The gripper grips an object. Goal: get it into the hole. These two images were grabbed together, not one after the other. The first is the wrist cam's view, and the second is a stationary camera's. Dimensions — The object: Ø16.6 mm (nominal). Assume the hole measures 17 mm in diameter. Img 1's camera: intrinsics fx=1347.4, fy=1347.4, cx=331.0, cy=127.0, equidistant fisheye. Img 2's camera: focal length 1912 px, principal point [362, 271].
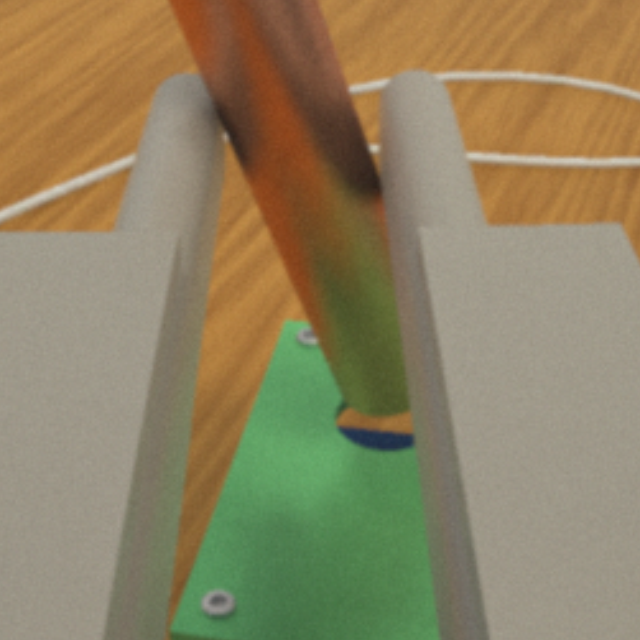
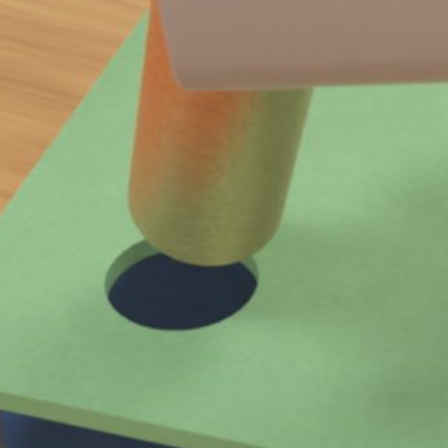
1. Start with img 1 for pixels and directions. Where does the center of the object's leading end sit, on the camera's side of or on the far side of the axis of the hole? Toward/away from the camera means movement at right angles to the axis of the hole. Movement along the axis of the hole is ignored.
Camera's side
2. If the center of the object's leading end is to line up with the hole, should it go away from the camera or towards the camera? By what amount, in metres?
Away, 0.0034 m
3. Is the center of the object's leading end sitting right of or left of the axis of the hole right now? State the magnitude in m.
Right, 0.0004 m
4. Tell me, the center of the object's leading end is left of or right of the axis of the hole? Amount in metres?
Right, 0.0004 m
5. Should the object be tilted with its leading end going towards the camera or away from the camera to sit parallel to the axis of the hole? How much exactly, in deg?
Towards, 14 deg
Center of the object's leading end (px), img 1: [391, 373]
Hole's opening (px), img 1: [387, 417]
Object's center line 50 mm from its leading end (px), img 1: [295, 130]
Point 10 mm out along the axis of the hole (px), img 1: [388, 367]
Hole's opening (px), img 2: [181, 279]
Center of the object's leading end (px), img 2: [205, 199]
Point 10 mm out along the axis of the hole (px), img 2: [174, 207]
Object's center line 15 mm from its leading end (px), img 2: [221, 114]
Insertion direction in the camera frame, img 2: [0.02, 0.76, 0.65]
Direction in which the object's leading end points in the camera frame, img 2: [-0.17, 0.53, 0.83]
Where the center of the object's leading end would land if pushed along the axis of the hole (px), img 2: [213, 280]
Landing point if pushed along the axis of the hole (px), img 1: [389, 430]
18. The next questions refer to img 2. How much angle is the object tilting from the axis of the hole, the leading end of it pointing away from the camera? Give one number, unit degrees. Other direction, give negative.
19
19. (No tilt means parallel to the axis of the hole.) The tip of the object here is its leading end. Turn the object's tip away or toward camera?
toward
